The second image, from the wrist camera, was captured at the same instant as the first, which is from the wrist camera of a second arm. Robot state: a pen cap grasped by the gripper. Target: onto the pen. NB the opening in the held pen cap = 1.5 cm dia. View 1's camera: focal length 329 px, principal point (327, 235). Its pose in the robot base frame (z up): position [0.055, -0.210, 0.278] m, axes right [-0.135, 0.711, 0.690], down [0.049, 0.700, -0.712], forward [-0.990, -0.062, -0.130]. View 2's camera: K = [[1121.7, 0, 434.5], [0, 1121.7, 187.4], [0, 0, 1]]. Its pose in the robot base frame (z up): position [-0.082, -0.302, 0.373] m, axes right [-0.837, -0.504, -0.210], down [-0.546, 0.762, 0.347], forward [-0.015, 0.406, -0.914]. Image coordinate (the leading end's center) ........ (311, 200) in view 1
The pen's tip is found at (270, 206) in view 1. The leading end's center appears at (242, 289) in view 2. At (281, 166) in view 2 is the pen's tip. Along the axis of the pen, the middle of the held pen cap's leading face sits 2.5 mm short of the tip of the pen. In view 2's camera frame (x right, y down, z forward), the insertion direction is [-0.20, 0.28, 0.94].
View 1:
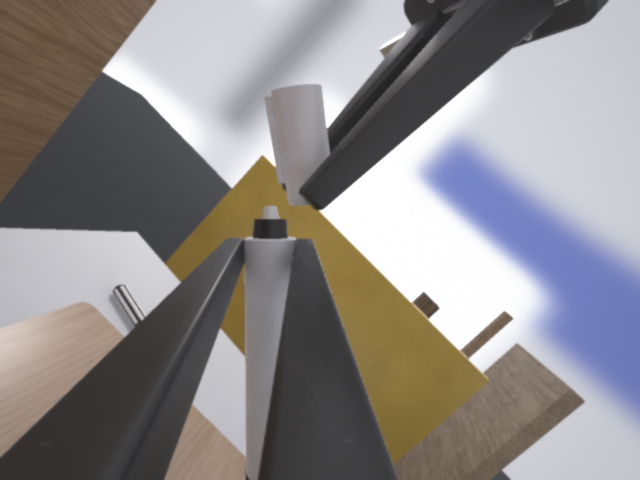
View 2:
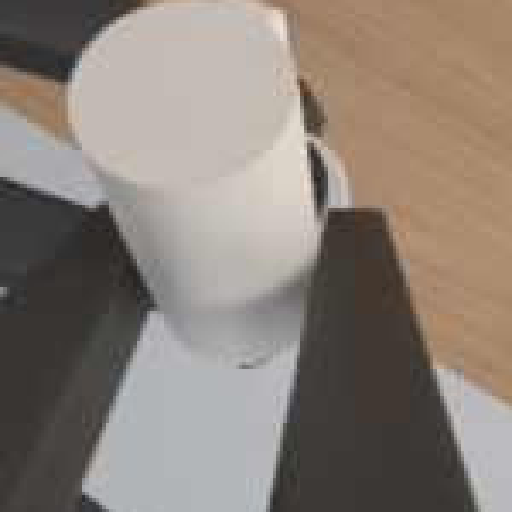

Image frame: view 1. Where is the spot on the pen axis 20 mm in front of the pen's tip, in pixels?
(270, 153)
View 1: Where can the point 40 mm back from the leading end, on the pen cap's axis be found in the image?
(296, 90)
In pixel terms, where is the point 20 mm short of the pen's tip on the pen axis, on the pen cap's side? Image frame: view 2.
(294, 108)
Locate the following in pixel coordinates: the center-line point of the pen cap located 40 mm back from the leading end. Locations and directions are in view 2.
(183, 91)
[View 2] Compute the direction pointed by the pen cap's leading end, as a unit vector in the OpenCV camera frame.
[-0.03, 0.48, 0.88]
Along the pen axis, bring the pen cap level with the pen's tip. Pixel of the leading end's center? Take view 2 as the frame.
(242, 293)
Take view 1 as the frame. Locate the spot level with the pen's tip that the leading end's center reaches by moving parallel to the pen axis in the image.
(311, 206)
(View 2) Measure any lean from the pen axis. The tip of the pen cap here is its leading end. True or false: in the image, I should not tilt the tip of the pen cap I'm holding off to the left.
False
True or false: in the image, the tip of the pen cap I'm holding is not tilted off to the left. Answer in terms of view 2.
True
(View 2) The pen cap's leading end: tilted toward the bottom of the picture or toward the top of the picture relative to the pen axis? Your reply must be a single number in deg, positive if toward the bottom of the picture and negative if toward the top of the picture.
12
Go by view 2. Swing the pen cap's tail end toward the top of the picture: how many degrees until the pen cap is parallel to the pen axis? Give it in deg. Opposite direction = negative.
-12
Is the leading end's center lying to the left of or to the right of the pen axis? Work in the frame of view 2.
Left
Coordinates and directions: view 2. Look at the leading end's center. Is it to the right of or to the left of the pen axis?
Left
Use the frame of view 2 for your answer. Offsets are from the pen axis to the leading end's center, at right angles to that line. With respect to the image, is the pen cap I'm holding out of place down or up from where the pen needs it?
down
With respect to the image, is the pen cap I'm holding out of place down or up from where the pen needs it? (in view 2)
down
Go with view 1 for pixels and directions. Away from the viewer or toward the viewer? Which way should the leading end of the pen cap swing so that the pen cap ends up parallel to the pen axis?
Toward
